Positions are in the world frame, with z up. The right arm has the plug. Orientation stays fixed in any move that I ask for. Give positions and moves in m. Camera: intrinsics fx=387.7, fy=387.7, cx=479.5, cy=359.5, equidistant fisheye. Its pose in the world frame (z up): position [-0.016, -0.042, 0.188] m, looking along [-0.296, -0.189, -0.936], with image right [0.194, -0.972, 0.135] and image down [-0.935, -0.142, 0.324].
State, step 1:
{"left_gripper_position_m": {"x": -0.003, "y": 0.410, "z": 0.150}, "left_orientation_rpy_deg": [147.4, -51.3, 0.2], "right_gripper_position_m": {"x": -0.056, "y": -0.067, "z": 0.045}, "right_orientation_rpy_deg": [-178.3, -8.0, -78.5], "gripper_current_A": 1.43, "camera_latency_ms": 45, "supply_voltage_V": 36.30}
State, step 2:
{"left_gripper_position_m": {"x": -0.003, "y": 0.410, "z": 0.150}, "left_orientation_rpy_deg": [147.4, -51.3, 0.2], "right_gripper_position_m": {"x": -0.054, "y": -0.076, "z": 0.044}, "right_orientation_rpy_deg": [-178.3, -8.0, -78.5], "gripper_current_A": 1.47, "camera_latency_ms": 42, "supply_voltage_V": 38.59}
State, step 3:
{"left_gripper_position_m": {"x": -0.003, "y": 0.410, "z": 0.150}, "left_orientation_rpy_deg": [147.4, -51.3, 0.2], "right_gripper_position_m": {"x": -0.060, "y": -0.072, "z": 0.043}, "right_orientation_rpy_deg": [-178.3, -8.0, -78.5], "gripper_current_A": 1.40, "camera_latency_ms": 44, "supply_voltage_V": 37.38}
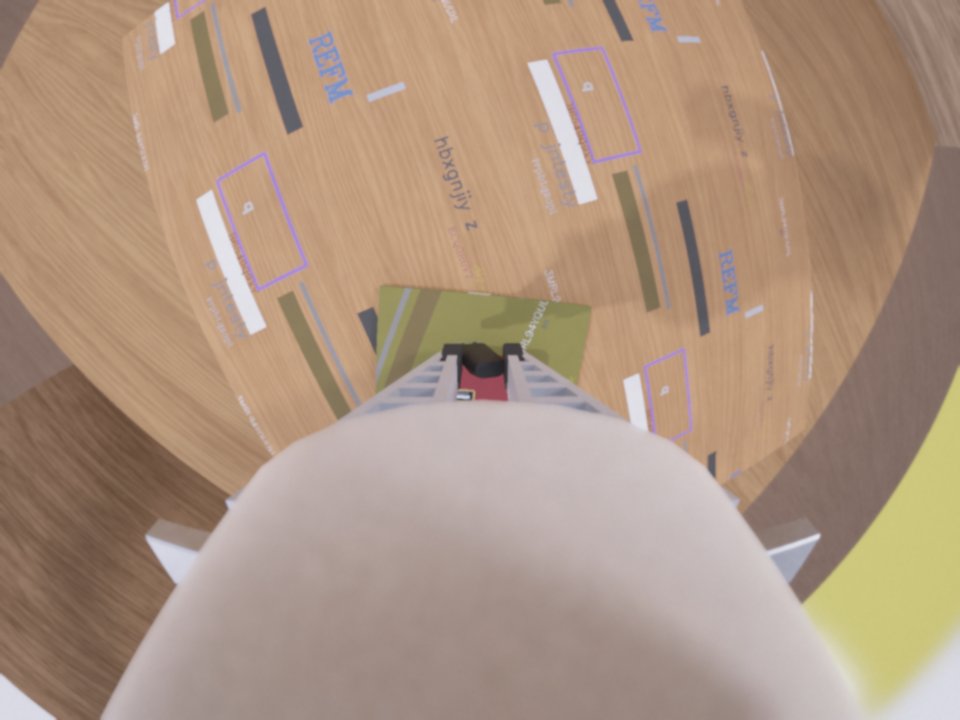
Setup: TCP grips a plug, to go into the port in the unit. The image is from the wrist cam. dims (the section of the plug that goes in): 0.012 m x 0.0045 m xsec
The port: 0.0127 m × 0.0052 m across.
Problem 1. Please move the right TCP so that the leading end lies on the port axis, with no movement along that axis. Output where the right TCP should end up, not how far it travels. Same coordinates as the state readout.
{"x": -0.086, "y": -0.074, "z": 0.043}
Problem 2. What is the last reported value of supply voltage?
37.38 V
